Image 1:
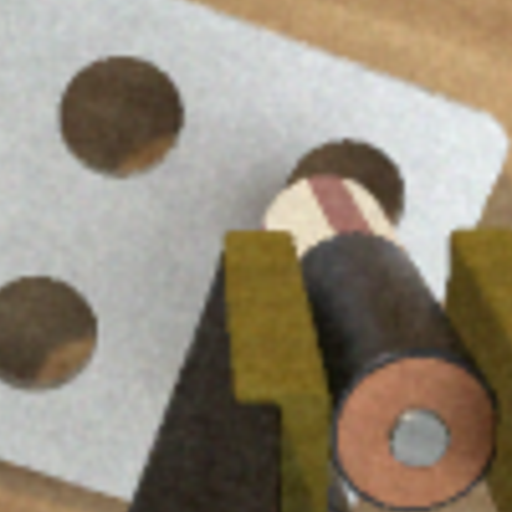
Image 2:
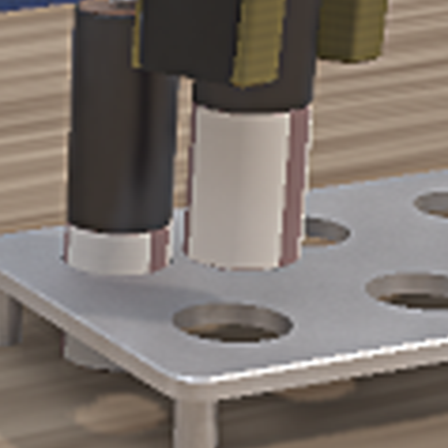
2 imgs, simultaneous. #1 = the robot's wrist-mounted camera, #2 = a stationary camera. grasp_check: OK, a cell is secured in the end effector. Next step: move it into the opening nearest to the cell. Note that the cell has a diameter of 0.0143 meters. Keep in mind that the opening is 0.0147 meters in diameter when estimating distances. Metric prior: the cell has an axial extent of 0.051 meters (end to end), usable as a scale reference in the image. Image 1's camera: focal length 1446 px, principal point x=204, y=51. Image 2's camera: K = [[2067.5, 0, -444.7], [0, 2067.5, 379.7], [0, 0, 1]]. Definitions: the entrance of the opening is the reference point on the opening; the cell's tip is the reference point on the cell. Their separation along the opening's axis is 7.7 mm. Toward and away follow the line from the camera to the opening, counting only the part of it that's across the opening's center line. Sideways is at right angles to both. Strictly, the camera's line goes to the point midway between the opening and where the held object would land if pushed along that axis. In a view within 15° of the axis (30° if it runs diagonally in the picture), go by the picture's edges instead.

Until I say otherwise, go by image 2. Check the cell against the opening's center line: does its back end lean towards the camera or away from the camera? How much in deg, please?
0 degrees
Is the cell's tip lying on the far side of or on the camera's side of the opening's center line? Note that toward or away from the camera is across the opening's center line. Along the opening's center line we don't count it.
Far side
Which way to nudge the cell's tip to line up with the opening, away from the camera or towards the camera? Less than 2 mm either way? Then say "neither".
Towards
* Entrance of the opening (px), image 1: x=344, y=198
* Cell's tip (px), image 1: x=323, y=235
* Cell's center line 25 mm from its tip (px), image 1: x=361, y=317
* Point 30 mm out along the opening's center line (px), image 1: x=394, y=287
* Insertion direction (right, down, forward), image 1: [-0.07, -0.19, 0.98]
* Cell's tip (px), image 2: x=241, y=254
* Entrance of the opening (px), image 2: x=232, y=322
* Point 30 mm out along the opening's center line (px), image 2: x=248, y=91
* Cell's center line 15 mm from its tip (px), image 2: x=249, y=140
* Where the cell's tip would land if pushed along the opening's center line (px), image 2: x=237, y=311
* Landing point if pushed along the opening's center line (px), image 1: x=313, y=214
